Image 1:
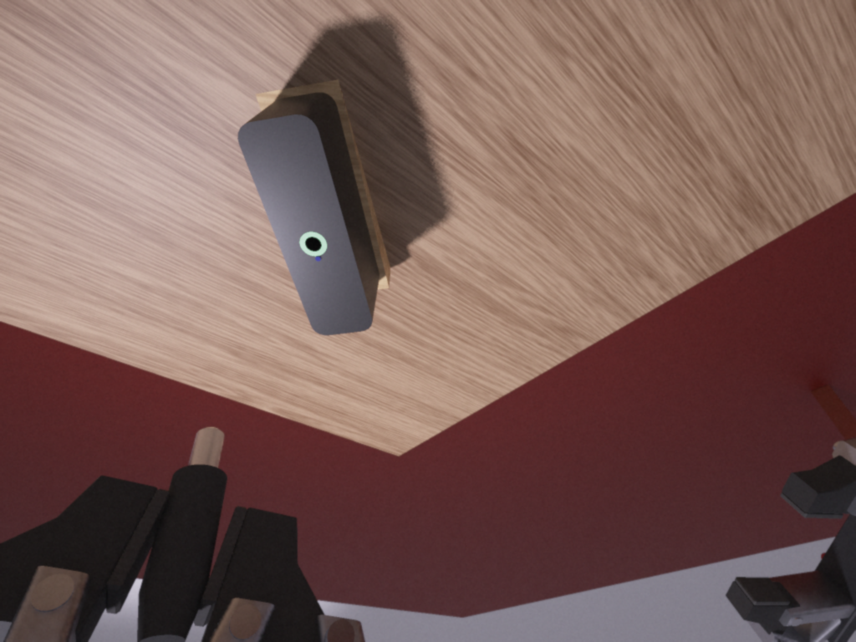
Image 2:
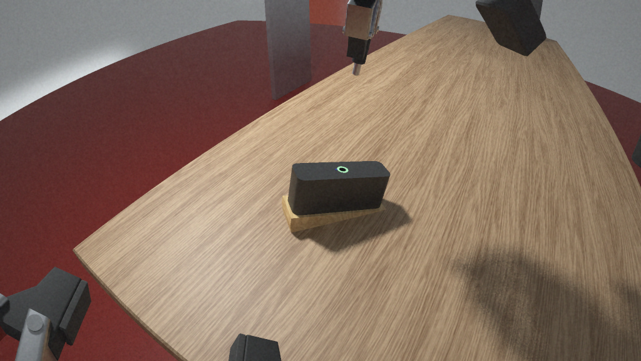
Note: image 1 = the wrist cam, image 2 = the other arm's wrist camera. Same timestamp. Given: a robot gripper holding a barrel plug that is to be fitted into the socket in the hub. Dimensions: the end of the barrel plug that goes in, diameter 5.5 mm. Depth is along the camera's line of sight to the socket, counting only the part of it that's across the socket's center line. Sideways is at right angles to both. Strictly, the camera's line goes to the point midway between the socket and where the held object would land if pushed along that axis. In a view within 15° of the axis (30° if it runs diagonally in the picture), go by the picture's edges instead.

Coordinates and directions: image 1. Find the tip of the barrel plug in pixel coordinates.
(211, 432)
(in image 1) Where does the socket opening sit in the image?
(313, 244)
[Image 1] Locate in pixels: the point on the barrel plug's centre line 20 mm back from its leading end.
(189, 523)
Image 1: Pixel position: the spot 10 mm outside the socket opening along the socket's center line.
(307, 258)
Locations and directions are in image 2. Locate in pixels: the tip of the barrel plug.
(355, 74)
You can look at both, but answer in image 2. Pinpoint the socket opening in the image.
(342, 169)
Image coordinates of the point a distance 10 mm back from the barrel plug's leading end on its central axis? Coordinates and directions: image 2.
(358, 62)
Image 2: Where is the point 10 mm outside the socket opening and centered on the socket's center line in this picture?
(344, 159)
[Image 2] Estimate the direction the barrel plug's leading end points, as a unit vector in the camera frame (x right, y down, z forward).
[-0.14, 0.70, 0.70]
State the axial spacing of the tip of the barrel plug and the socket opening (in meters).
0.0791
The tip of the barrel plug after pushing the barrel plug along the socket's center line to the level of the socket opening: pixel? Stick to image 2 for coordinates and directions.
(336, 165)
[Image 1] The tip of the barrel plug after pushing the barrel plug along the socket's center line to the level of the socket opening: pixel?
(297, 253)
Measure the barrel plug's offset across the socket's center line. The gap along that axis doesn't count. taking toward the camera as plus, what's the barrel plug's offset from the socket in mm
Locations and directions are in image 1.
-6.5 mm
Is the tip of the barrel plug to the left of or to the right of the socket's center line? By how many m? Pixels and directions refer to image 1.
0.0035 m left
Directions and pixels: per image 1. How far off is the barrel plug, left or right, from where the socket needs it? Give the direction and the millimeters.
3.5 mm left
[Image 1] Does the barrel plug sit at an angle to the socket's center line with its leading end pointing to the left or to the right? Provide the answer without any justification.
Left
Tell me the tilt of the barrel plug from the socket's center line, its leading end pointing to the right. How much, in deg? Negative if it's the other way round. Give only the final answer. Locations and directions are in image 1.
-10.1
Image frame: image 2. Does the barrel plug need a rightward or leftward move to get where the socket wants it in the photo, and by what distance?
Rightward, 5.7 mm
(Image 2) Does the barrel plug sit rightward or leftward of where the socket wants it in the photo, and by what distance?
Leftward, 5.7 mm
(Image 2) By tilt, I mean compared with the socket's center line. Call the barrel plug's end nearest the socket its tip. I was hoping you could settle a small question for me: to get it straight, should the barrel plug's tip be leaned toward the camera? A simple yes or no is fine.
Yes
